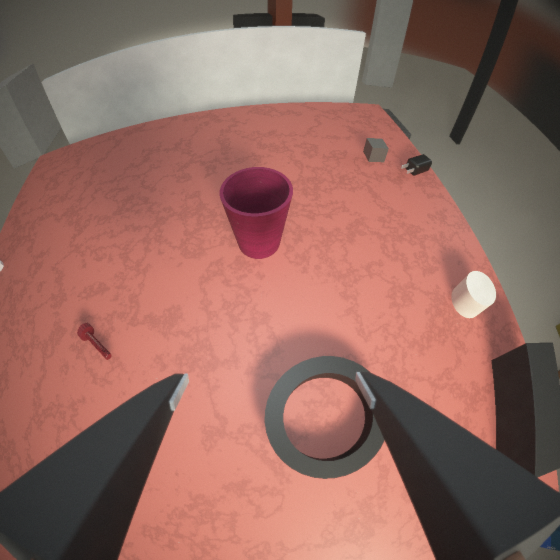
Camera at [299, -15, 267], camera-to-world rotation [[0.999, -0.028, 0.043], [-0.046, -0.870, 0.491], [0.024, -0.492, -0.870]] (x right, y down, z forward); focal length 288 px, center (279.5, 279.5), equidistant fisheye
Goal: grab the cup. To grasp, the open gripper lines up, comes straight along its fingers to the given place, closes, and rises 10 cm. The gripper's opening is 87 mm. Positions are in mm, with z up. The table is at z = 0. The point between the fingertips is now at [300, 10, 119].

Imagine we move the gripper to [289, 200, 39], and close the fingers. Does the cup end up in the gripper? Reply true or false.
true
